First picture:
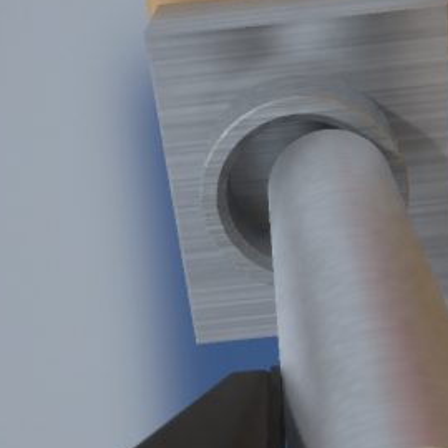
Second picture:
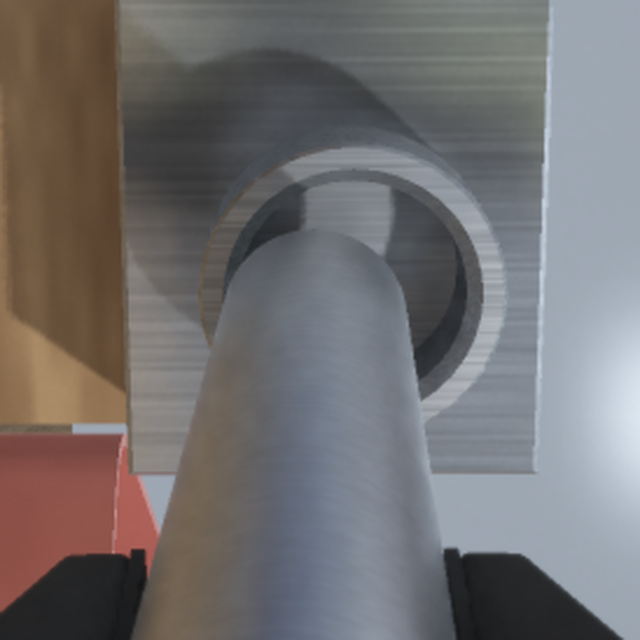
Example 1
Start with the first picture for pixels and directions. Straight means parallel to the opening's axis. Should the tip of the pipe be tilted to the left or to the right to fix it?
The tip should be tilted to the right.
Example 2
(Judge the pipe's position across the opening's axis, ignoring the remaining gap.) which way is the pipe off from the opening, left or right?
right
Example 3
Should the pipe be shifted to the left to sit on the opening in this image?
Yes
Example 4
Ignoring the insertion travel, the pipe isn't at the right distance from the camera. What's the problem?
It's too close to the camera.
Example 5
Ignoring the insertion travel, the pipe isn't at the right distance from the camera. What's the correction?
Move it farther from the camera.
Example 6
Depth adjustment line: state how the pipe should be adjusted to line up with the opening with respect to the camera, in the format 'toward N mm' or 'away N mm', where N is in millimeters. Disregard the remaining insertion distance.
away 1.8 mm
